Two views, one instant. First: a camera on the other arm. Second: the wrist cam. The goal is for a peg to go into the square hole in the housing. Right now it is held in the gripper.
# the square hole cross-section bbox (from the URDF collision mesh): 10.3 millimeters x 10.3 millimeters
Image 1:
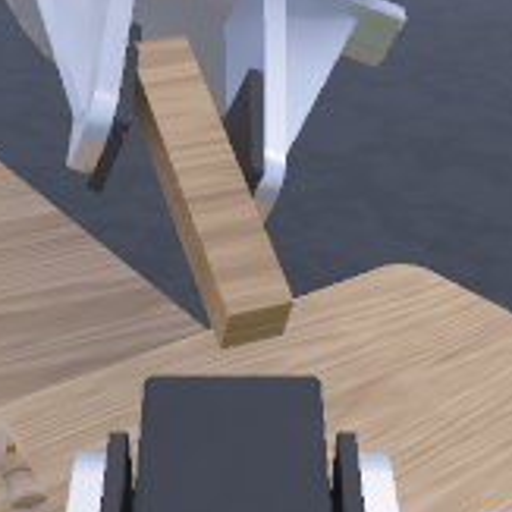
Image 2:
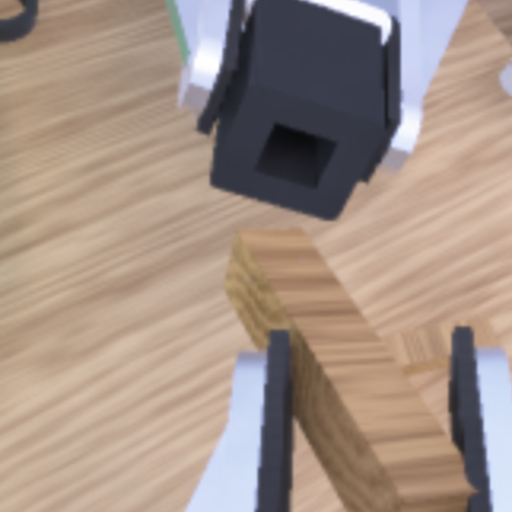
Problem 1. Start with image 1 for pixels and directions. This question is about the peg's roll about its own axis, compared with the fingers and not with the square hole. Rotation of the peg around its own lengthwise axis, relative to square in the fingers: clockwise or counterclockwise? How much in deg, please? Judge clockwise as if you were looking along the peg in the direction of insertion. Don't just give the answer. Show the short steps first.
Across its tip, its midline runs from (224, 333) to (288, 318)
Square in the fingers, that would run from (227, 328) to (285, 323)
So it's rolled about 17° clockwise
Final answer: clockwise, 17 degrees

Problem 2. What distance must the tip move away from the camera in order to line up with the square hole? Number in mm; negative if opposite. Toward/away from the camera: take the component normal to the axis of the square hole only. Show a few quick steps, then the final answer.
Image 1: tip at (256, 326), square hole at (232, 433)
Image 2: tip at (262, 258), square hole at (295, 156)
Let g be the gap along the axis, d the offset away from image 1's camera, and s the offset to the right in image 1
s ≈ 3.5 mm
In image 1 it looks 15.4 mm out along the axis: 0.76 g - 0.64 d + 0.01 s = 15.4
In image 2 it looks 14.3 mm out along the axis: 0.65 g + 0.72 d - 0.24 s = 14.3
Solving: g = 21.5 mm, d = 1.6 mm
Final answer: -1.6

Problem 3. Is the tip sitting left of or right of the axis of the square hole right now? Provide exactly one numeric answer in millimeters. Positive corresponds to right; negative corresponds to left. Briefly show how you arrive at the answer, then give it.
Tip at (256, 326), square hole at (232, 433)
Gap along the axis ≈ 21.4 mm
Pushed straight in, it lands at (259, 441)
Its miss has a component of 26.9 px right
Scale that way ≈ 7.75 px/mm
Offset = 26.9 / 7.75 = 3.5 mm
Final answer: 3.5

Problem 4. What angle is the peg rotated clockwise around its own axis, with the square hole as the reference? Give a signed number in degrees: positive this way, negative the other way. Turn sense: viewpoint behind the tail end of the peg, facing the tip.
-5

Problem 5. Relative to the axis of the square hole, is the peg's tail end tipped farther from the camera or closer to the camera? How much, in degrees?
closer, 18 degrees
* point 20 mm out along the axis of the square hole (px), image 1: (232, 325)
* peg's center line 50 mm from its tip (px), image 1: (158, 70)
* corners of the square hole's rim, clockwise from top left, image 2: (274, 122), (338, 142), (315, 189), (253, 170)
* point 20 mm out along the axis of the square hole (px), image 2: (290, 250)
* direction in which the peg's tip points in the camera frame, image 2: [-0.40, -0.53, 0.75]
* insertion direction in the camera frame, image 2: [0.00, -0.71, 0.71]
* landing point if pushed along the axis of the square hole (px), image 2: (270, 157)

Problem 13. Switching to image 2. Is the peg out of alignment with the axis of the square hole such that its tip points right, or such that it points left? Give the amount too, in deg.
left, 23 degrees

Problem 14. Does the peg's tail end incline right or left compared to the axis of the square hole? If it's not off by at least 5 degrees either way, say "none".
right
